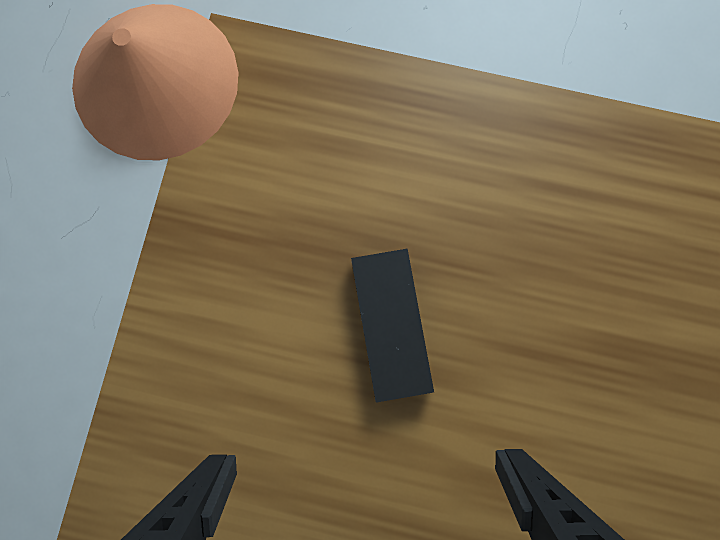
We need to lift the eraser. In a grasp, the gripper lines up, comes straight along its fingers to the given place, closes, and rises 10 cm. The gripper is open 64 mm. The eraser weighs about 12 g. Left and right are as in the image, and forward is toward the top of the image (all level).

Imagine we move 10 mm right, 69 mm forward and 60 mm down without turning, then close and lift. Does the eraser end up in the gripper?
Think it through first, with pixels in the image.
Open fingertips: (306, 239) and (478, 235)
Their height above the table: 21 mm
Way in: clear.
Between the pads: nothing. They close 23 mm to the side of it.
Answer: No

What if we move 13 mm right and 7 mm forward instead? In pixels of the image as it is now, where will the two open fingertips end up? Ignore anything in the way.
(290, 433) and (547, 428)

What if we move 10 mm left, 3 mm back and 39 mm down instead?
(232, 447) and (434, 443)
